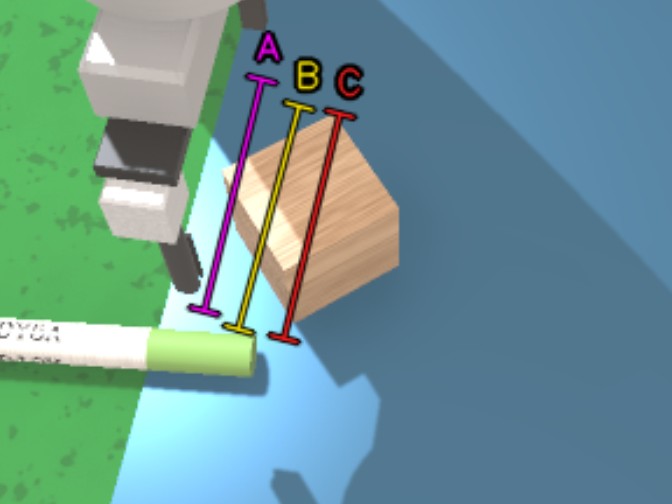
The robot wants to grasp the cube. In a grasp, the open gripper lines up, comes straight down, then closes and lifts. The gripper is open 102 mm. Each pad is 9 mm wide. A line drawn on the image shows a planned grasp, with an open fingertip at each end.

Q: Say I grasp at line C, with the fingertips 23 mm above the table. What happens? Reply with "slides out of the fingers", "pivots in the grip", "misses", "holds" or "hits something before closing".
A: holds
